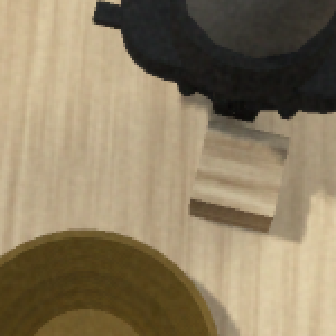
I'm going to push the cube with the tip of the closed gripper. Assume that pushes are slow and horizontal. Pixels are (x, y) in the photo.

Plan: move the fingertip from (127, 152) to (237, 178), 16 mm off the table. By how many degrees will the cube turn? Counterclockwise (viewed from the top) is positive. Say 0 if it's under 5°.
0
